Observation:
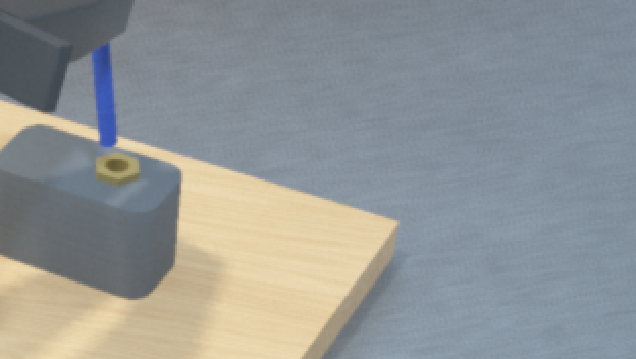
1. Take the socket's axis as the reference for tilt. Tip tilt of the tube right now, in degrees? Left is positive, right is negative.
-7°
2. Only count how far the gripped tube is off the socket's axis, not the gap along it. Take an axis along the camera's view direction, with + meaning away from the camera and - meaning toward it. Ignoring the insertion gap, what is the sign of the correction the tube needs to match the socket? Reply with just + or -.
+
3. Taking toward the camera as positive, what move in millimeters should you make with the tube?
-4 mm
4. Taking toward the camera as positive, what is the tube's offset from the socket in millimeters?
4 mm
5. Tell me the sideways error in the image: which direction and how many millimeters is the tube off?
Left, 3 mm
